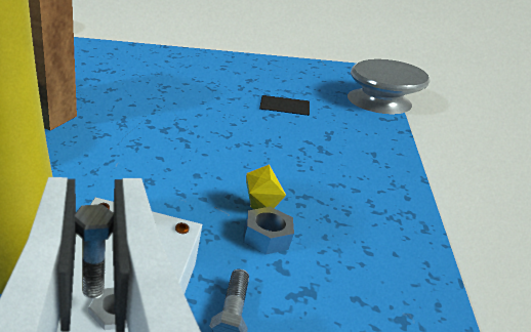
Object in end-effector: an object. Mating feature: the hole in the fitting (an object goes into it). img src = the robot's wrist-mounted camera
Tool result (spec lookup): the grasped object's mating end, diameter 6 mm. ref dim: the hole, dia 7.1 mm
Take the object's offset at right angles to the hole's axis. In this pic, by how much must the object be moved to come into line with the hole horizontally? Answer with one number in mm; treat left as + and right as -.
-5.9 mm
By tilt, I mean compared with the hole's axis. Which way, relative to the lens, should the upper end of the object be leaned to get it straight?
Toward the lens
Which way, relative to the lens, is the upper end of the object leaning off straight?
Away from the lens
